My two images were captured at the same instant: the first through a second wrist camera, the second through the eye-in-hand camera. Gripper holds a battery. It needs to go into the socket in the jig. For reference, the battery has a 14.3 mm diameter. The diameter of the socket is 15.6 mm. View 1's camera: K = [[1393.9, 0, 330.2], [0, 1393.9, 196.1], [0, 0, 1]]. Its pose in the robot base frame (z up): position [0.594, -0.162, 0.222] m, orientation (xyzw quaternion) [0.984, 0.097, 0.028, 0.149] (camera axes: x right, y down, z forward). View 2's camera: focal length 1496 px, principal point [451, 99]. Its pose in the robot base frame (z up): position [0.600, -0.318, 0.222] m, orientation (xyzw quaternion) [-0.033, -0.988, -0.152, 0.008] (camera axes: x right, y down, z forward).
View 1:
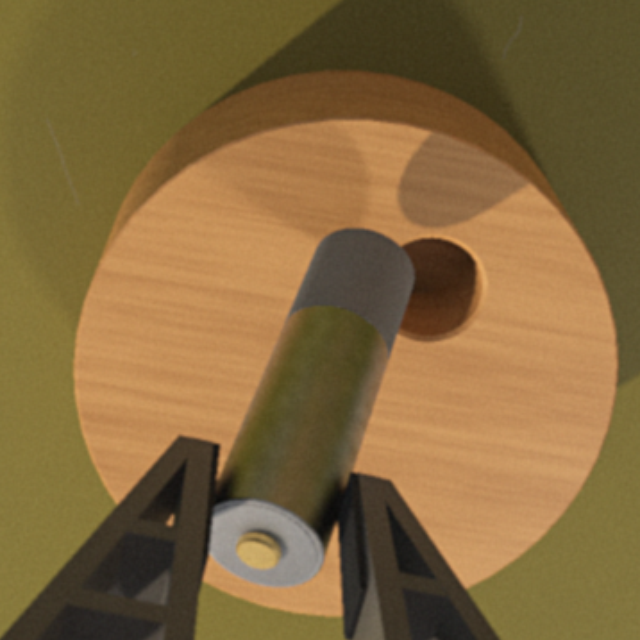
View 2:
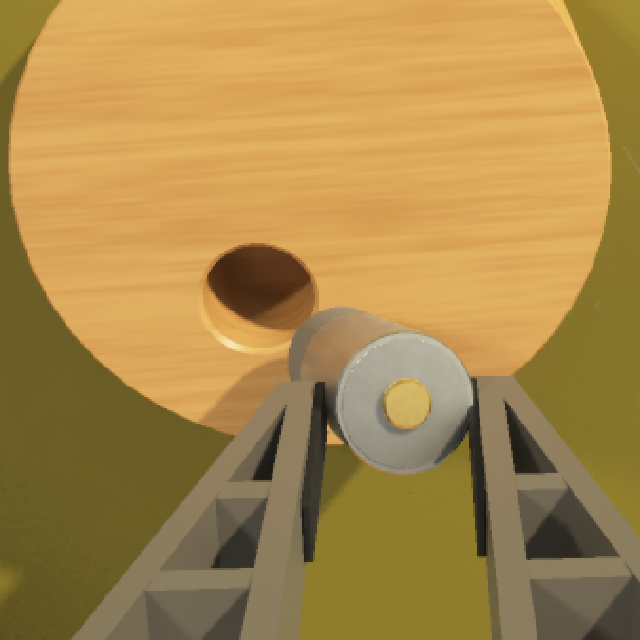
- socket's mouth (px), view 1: [430, 289]
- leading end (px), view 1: [364, 267]
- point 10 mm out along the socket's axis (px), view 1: [437, 314]
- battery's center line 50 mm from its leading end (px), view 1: [260, 546]
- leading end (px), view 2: [340, 360]
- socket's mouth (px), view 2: [258, 299]
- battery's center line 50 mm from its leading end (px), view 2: [405, 403]
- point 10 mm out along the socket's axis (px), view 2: [251, 331]
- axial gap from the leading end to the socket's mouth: 10.1 mm
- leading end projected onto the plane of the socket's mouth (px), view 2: [343, 326]
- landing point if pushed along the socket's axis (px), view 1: [360, 243]

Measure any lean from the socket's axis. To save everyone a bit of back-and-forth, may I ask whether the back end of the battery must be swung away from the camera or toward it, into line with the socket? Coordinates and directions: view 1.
Toward

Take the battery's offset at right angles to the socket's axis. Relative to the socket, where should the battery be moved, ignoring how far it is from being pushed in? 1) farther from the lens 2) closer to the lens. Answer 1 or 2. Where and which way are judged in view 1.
1

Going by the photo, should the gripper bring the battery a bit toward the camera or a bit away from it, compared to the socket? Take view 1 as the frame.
A bit away from the camera, 9.1 mm.

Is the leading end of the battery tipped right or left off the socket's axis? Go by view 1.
right

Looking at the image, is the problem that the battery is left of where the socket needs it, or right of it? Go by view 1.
It's left of it.

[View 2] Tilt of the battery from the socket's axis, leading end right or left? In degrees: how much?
left, 6.5°

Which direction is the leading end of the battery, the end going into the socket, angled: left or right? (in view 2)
left

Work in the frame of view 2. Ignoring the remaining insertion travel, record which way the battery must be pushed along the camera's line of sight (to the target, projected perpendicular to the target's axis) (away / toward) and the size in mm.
Toward, 2.2 mm
